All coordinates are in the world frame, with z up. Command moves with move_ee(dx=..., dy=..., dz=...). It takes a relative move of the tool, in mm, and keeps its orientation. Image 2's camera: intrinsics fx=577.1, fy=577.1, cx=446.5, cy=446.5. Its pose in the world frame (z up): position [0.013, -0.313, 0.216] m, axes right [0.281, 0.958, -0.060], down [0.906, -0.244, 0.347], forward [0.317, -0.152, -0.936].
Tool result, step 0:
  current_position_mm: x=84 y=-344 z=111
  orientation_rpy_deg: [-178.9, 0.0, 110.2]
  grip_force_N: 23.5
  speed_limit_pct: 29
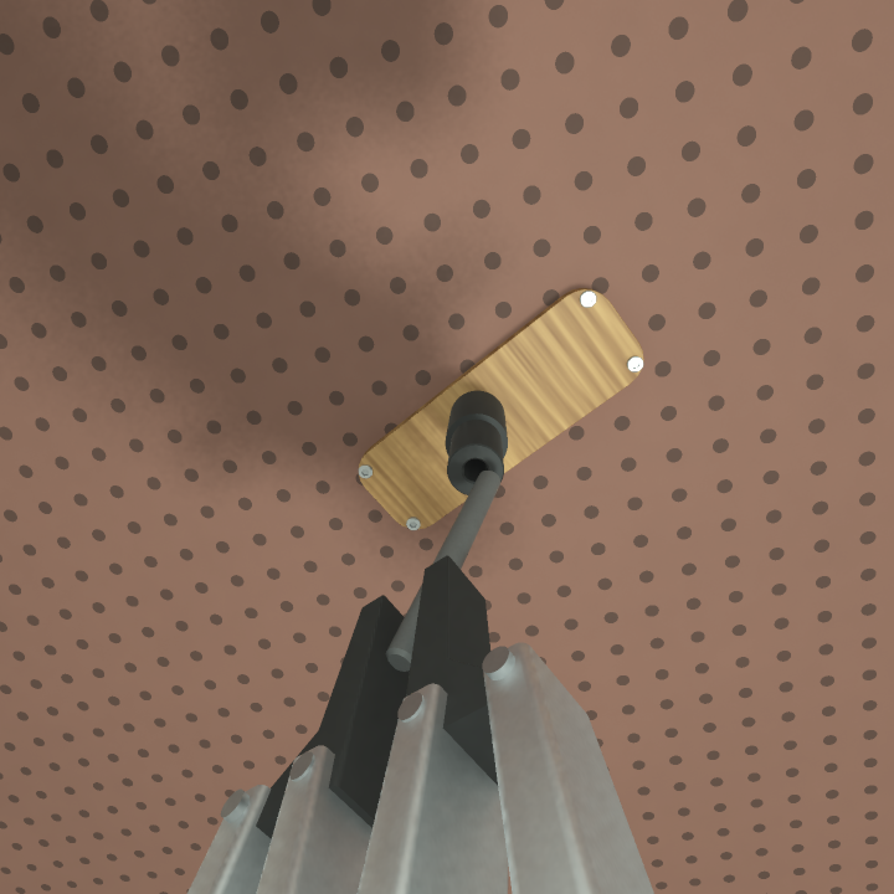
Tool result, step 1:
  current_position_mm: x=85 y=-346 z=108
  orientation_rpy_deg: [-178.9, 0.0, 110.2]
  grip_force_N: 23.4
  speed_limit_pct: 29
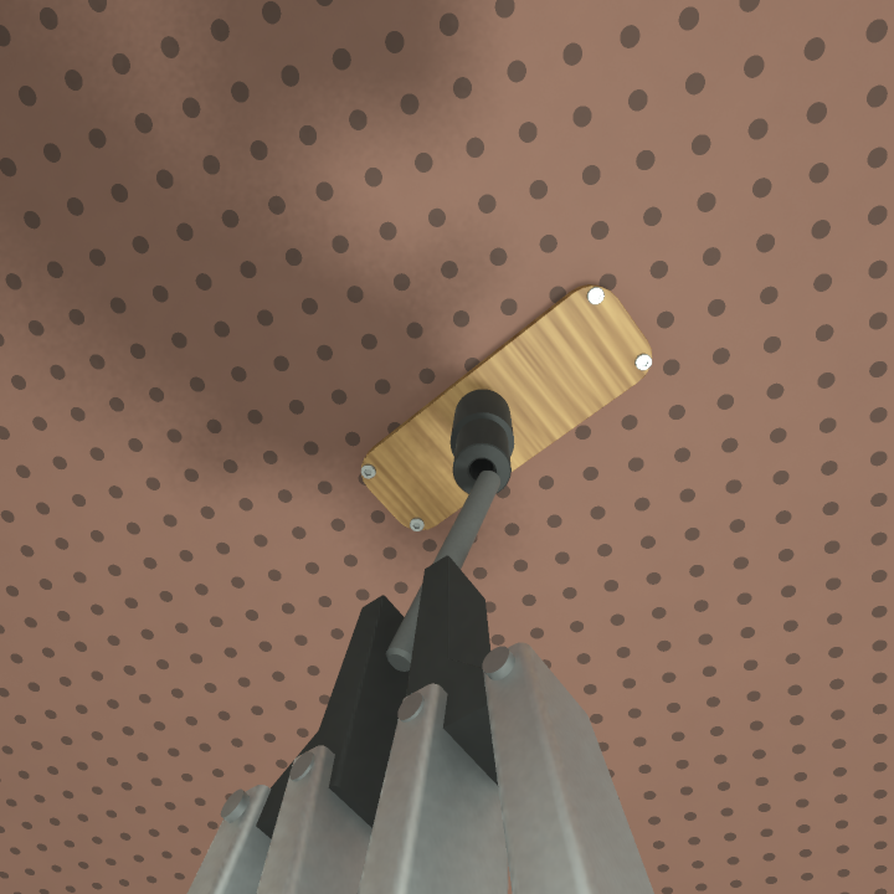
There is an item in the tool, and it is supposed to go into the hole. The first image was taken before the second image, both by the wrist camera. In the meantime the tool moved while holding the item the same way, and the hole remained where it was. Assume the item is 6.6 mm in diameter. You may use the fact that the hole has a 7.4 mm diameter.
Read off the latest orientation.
[-178.9, 0.0, 110.2]

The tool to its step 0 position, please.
move_ee(dx=-1, dy=2, dz=3)

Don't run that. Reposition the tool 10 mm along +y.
move_ee(dx=0, dy=10, dz=0)
